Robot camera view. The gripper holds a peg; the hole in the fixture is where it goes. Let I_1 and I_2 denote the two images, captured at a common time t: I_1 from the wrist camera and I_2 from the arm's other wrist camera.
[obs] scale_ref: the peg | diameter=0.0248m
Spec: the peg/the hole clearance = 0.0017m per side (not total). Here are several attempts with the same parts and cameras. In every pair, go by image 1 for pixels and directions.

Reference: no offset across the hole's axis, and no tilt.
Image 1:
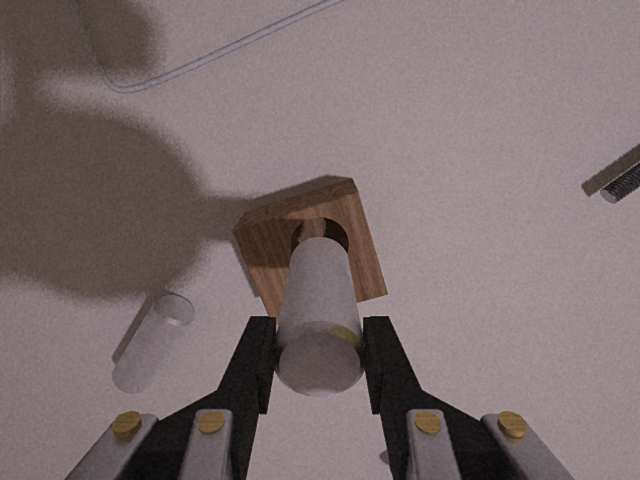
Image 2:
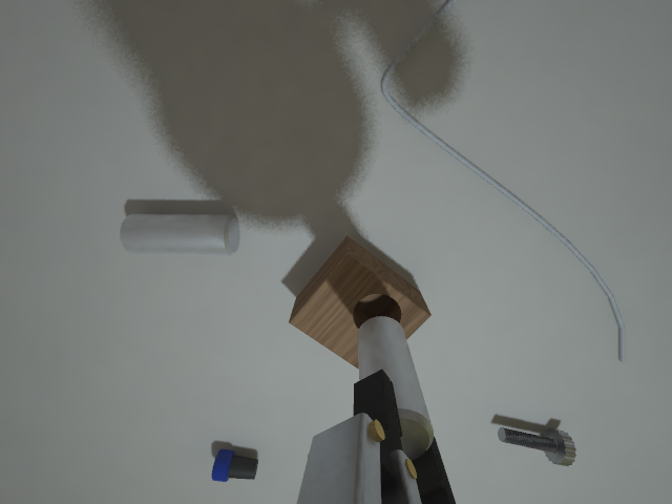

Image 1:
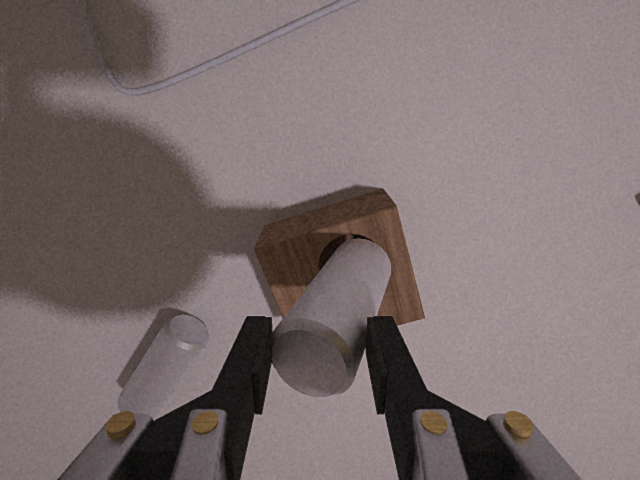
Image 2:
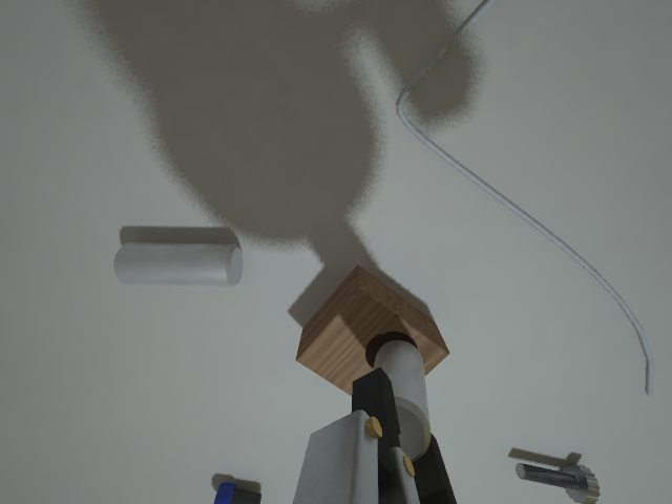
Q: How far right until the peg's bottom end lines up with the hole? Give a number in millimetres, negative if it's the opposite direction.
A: -5
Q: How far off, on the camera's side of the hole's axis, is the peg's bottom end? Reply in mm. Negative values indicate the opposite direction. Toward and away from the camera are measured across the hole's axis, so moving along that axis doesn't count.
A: 1
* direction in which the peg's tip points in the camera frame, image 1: [0.33, -0.33, 0.88]
